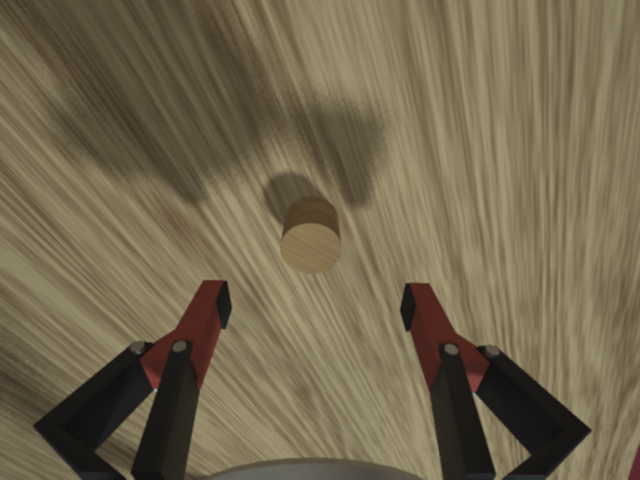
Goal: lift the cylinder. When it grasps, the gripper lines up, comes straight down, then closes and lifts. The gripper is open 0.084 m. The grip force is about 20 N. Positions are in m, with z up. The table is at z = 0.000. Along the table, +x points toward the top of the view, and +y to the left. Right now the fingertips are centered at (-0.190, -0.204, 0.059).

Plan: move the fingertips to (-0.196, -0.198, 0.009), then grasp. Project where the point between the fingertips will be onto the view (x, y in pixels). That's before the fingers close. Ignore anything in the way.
(308, 247)

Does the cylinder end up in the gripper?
Yes

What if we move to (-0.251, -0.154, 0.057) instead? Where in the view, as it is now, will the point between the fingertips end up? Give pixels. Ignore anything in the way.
(232, 369)

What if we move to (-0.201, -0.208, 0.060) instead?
(323, 314)

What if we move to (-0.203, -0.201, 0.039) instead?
(311, 289)

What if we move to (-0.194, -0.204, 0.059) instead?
(316, 300)

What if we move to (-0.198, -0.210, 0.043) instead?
(327, 285)
